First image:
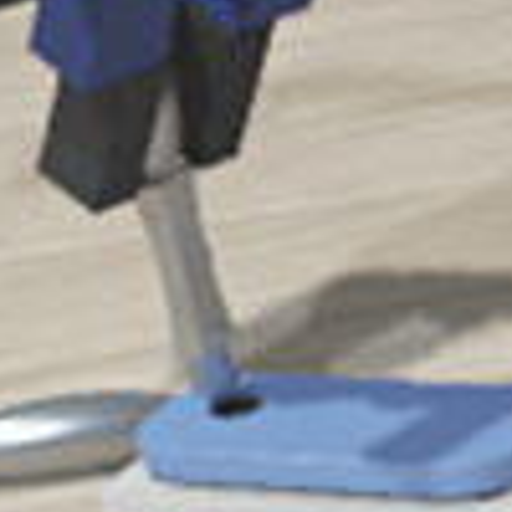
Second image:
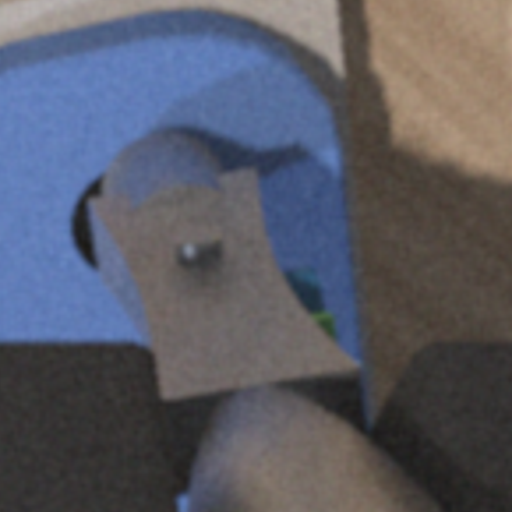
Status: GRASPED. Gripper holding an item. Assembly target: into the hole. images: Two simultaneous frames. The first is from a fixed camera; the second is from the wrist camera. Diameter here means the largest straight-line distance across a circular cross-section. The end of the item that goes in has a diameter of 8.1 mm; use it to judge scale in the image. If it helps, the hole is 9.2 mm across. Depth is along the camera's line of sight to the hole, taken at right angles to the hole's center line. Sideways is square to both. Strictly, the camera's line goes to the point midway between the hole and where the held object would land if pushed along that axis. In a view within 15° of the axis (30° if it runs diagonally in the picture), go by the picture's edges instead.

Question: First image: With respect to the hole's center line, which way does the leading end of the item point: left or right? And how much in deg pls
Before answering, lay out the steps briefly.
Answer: Leading end at (216, 385)
30 mm back along its center line: (169, 208)
If it were straight, that would be at (185, 205)
The difference has a component of 15.9 px left
At about 6.48 px/mm, that's 15.9 / 6.48 = 2.5 mm
Its rear end leans asin(2.5 / 30) = 5° that way, so its leading end points right
So: right, 5°
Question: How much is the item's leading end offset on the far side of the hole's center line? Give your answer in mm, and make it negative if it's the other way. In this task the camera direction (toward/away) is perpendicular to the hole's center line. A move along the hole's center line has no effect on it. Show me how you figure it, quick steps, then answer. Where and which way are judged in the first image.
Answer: The first image: leading end at (216, 385), hole at (236, 407)
The second image: leading end at (161, 186), hole at (136, 221)
Let g be the gap along the axis, d the offset away from the first image's camera, and s the offset to the right in the first image
s ≈ -2.4 mm
In the first image it looks 4.0 mm out along the axis: 0.94 g + 0.35 d = 4.0
In the second image it looks 2.4 mm across the axis (right is positive): 0.94 d + 0.34 s = 2.4
Solving: g = 3.0 mm, d = 3.4 mm
So: +3.4
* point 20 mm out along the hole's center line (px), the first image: (215, 289)
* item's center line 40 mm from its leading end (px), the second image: (278, 477)
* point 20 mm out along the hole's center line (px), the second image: (197, 364)
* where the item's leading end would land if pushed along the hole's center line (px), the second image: (153, 167)
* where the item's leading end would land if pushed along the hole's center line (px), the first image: (219, 402)
